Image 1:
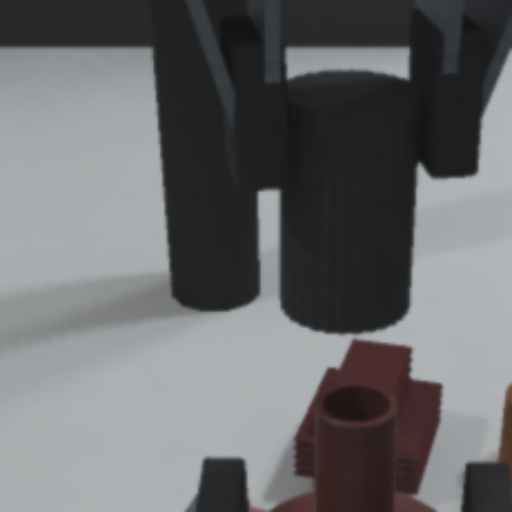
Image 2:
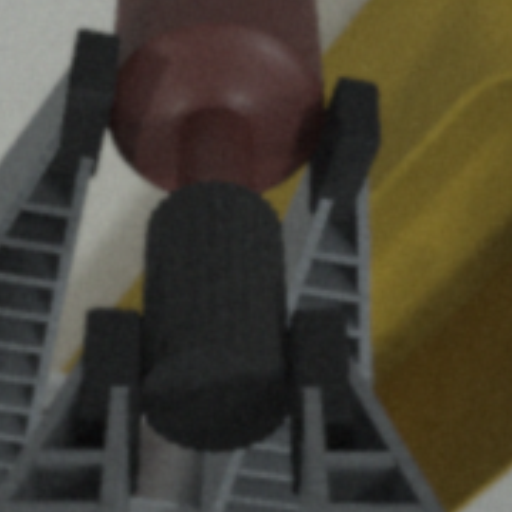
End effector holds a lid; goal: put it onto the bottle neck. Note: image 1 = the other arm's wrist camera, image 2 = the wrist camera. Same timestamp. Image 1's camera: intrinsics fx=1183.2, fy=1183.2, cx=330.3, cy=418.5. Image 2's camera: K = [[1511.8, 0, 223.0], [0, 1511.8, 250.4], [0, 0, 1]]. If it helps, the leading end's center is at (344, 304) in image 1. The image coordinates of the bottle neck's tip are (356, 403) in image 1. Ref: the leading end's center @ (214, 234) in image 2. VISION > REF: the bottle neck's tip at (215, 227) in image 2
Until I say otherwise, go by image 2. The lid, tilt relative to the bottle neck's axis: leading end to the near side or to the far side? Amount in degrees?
0°
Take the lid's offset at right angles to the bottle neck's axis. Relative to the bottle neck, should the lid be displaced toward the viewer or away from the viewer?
Away from the viewer
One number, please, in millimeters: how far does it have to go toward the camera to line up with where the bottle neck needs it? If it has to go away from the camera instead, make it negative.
-7.3 mm
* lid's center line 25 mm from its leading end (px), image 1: (349, 103)
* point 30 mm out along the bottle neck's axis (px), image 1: (360, 168)
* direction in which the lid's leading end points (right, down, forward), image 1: [-0.01, 0.84, 0.53]
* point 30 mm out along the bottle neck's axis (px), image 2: (213, 405)
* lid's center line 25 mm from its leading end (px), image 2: (215, 390)
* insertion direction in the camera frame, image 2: [0.00, -0.66, 0.76]
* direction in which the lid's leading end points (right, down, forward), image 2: [-0.01, -0.66, 0.76]
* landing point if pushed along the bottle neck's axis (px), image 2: (214, 181)
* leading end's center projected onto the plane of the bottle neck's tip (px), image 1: (344, 374)
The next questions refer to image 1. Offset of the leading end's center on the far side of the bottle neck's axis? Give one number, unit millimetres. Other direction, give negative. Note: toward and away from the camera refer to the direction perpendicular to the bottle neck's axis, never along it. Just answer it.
7.2
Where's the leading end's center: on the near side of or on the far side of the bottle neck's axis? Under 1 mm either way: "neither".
far side
